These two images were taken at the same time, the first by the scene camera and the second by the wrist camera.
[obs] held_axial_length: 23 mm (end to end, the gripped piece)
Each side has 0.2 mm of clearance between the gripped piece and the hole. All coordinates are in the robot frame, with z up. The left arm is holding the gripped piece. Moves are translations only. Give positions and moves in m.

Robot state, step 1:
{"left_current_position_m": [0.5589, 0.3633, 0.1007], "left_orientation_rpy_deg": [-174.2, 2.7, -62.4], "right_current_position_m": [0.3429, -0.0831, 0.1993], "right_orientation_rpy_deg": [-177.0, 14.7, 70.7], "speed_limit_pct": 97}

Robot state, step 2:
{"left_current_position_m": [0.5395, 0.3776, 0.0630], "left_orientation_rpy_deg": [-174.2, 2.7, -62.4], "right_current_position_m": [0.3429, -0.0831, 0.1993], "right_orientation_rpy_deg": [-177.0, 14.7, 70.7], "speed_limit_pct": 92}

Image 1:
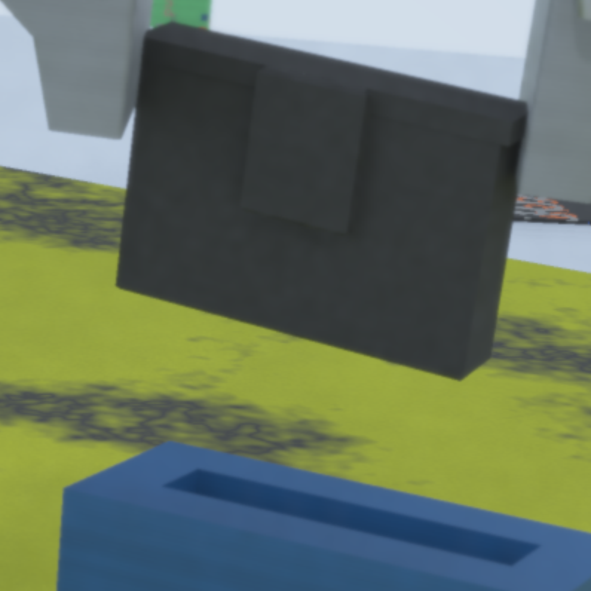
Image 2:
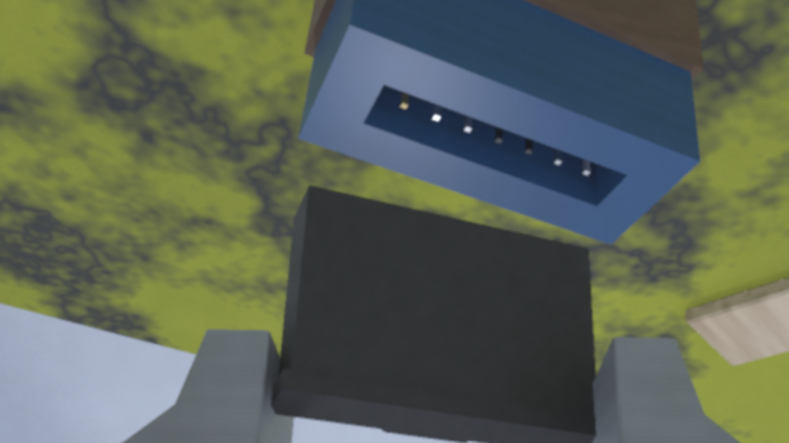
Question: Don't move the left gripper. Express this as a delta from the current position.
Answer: [0.0000, 0.0000, 0.0000]
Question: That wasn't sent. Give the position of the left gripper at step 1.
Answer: [0.5589, 0.3633, 0.1007]
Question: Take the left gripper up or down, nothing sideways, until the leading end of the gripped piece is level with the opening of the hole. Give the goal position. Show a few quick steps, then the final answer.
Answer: Now at [0.5395, 0.3776, 0.0630]
Move by [0.0000, 0.0000, -0.0155]
x: 0.5395 + 0.0000 = 0.5395
y: 0.3776 + 0.0000 = 0.3776
z: 0.0630 - 0.0155 = 0.0475
So: [0.5395, 0.3776, 0.0475]
